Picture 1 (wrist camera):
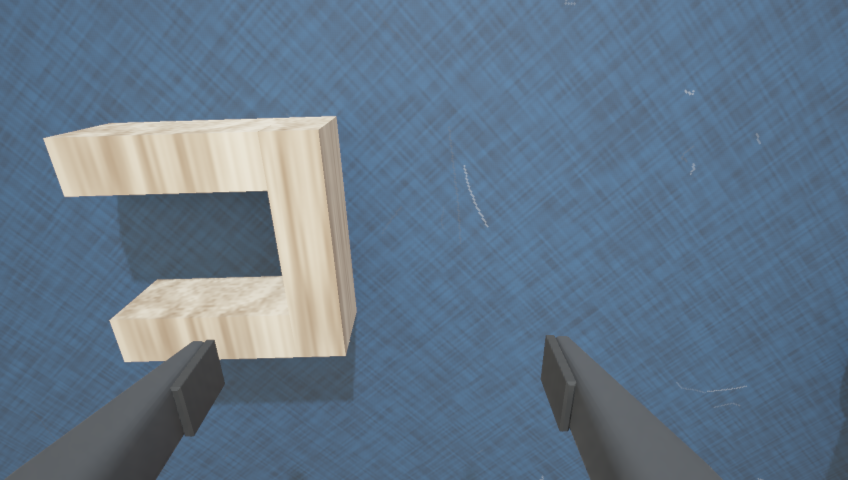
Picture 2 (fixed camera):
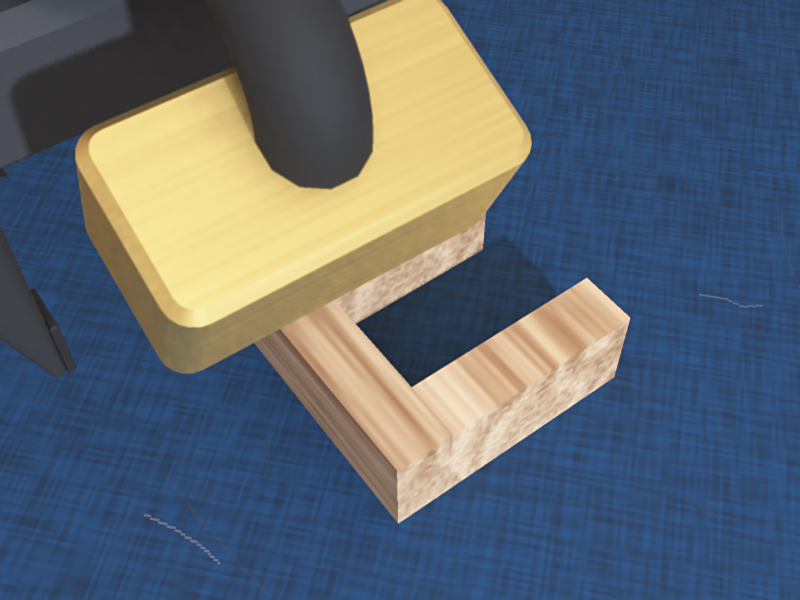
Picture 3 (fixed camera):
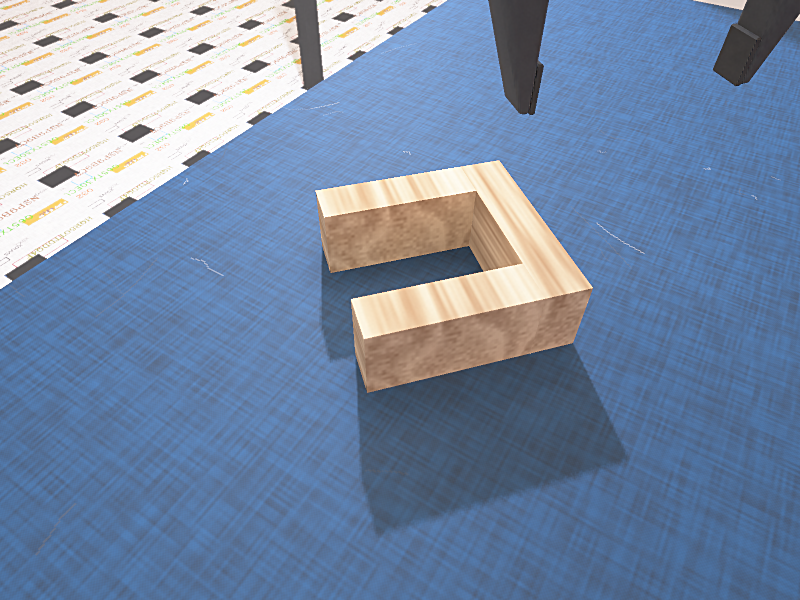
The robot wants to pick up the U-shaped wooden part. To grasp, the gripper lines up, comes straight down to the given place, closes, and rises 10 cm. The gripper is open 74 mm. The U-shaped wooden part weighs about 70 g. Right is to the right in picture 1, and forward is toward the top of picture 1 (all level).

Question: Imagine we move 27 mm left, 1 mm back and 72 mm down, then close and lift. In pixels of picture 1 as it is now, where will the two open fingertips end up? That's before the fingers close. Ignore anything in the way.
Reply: (229, 240) and (423, 237)

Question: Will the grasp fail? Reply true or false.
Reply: false
